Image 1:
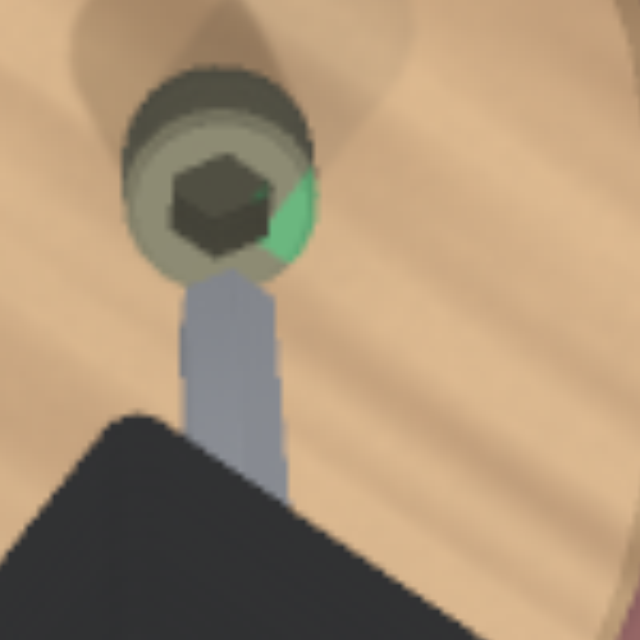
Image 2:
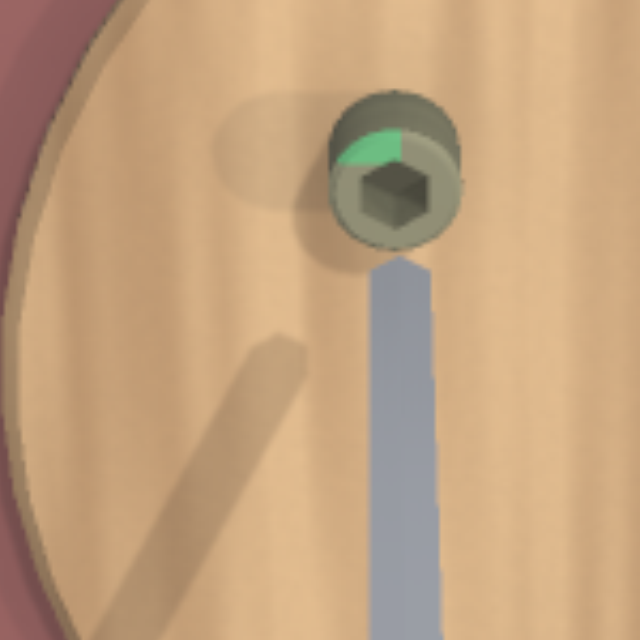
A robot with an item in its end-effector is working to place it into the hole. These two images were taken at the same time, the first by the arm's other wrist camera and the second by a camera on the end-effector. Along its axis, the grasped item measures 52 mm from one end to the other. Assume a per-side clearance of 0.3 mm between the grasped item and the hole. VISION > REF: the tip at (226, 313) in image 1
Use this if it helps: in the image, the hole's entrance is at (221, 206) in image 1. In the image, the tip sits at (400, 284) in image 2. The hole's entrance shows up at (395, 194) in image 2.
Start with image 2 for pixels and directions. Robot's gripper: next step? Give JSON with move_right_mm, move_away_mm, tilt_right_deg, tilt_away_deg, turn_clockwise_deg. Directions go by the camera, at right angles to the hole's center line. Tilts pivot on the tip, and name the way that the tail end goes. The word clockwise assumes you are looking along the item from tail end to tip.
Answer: {"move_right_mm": -0.1, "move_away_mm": 0.1, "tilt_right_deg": 0, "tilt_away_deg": 0, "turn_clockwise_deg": 0}

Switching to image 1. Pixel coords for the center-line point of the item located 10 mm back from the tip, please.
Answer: (232, 431)

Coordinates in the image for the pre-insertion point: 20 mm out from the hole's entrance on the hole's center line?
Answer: (233, 432)

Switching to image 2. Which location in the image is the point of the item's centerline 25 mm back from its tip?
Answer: (404, 578)

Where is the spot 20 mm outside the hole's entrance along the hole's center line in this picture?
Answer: (399, 397)

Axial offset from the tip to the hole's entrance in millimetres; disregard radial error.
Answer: 10 mm

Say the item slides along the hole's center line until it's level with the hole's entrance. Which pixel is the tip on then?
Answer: (398, 192)

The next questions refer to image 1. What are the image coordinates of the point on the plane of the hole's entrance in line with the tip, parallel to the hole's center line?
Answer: (220, 210)
